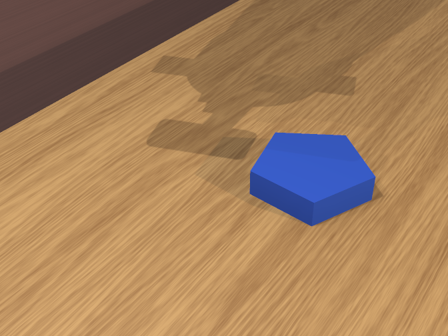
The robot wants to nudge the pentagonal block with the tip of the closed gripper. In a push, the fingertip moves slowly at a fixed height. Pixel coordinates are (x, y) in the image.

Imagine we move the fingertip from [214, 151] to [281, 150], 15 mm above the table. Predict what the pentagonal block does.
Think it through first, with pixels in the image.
In the image, it goes mostly right.
The center of mass is at [310, 173]. Projected to the push's height, it's at [311, 167].
The push's line passes above the center of mass.
Pushing right, above the center of mass, turns it clockwise.
Answer: It slides, and turns clockwise by about 10° (seen from above).
